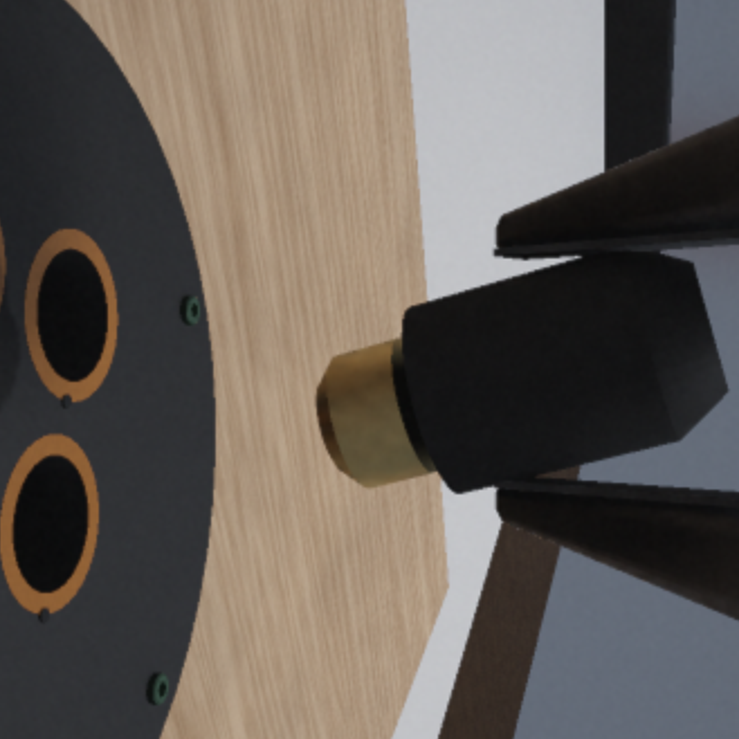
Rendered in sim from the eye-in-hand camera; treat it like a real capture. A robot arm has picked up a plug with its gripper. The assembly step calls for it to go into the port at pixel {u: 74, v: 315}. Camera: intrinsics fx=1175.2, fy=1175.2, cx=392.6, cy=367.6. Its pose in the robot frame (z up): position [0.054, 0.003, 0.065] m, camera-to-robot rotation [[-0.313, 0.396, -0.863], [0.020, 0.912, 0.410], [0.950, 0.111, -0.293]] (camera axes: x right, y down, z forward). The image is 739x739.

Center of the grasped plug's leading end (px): [335, 426]
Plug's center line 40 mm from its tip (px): [638, 346]
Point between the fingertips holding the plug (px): [508, 368]
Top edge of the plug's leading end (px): [323, 380]
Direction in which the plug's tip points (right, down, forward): [-0.93, 0.26, 0.26]
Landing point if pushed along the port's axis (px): [77, 423]
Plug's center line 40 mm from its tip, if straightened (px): [649, 431]

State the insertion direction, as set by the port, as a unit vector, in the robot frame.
[0.06, 0.09, -0.99]

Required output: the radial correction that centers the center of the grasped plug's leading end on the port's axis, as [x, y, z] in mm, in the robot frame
[-5.2, -13.9, -1.6]

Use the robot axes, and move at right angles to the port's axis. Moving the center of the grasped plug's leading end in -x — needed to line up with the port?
Yes
